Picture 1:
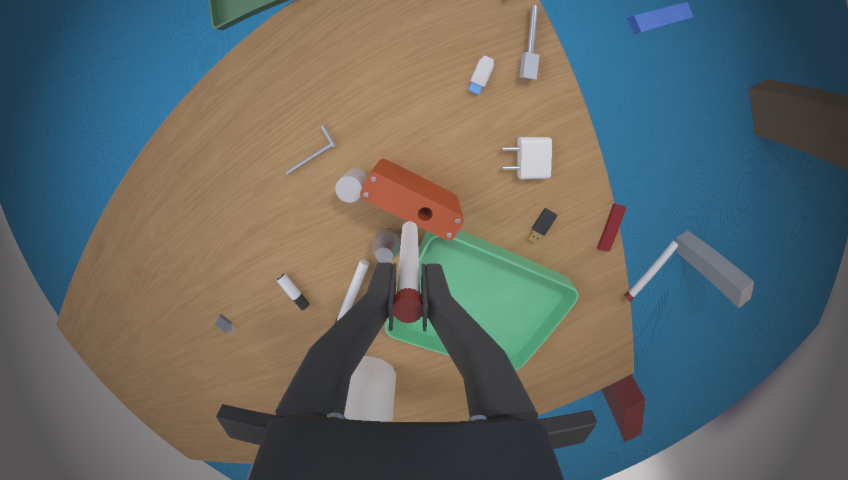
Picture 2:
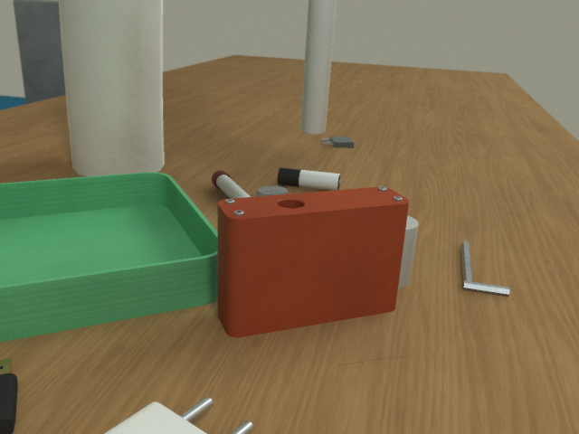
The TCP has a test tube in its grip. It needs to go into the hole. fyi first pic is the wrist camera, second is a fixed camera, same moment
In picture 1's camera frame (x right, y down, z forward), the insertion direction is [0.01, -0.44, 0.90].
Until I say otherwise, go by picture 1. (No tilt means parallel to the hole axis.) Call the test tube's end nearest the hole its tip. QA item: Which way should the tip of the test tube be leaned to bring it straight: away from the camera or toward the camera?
The tip should be leaned 3° toward the camera.
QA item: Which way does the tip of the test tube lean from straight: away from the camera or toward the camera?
The tip leans 3° away from the camera.
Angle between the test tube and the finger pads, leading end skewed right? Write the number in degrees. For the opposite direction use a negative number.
0
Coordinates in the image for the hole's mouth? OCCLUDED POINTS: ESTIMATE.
(425, 214)
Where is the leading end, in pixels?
(409, 228)
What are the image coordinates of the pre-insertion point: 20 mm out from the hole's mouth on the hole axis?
(425, 224)
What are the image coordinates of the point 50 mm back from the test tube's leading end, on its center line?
(409, 258)
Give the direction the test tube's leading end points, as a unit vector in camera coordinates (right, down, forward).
[-0.03, -0.39, 0.92]
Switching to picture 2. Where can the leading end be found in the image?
(312, 131)
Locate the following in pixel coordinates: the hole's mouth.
(290, 203)
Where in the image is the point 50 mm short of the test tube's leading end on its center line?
(321, 12)
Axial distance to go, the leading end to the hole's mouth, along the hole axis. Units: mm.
32 mm
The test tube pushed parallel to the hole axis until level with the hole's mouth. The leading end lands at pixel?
(308, 198)
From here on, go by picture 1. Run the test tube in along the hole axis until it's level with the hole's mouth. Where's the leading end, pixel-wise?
(411, 212)
